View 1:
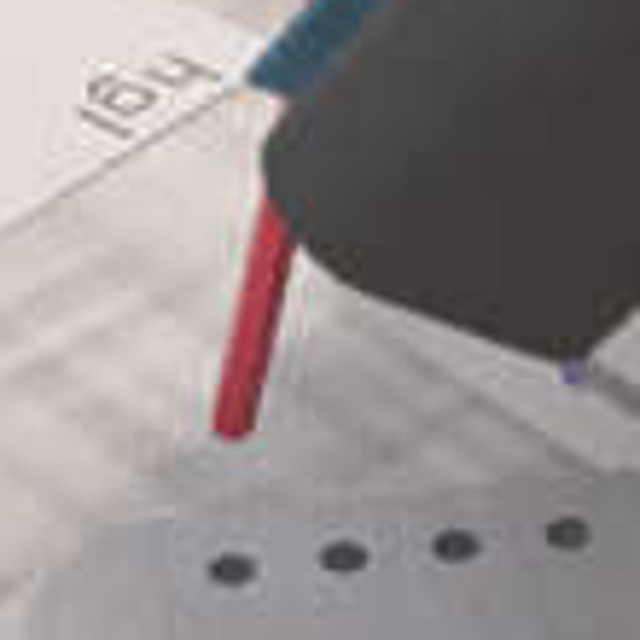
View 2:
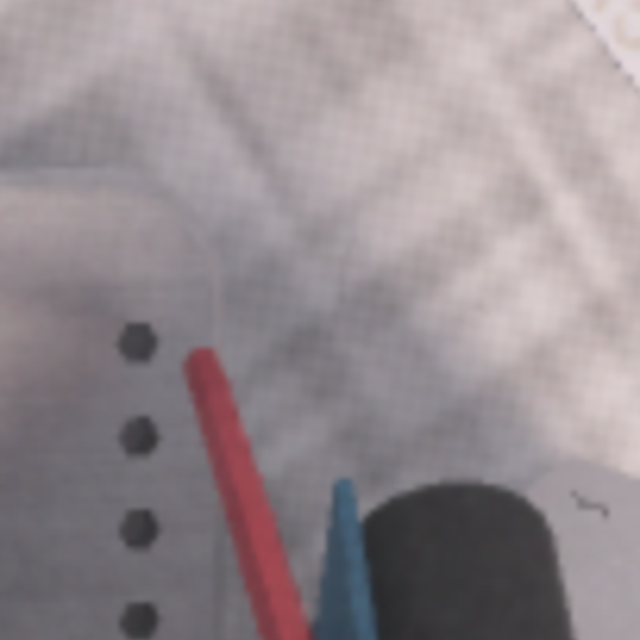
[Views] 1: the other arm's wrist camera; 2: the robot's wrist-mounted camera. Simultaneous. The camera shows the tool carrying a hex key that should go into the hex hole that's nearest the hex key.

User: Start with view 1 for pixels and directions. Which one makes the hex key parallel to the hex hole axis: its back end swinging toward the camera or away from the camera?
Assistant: away
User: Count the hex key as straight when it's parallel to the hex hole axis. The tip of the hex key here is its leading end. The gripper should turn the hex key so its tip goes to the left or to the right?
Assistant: So the tip goes to the right.
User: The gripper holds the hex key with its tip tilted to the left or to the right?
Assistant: The tip is tilted to the left.
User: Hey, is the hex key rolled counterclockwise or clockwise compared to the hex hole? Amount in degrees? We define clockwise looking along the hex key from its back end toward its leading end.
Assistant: Unclear from this view: somewhere between 13° clockwise and 26° counterclockwise. A closer look or another angle would help.
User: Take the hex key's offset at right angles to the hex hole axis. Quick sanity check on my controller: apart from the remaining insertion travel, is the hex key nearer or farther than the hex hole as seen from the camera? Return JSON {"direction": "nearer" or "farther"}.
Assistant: {"direction": "farther"}
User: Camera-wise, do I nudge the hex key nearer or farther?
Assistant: nearer
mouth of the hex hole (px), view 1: [231, 570]
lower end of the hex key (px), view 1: [230, 426]
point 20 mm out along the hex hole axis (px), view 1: [220, 322]
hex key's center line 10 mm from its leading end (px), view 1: [254, 324]
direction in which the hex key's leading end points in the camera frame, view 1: [-0.18, 0.69, 0.70]
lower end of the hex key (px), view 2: [202, 365]
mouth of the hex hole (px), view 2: [138, 343]
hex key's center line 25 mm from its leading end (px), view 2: [235, 470]
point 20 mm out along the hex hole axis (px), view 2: [222, 375]
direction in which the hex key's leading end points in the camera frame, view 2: [0.00, -0.37, 0.93]
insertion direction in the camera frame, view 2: [-0.23, -0.21, 0.95]
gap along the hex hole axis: 10.4 mm
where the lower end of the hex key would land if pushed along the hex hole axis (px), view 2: [159, 349]
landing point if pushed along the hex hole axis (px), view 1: [236, 552]
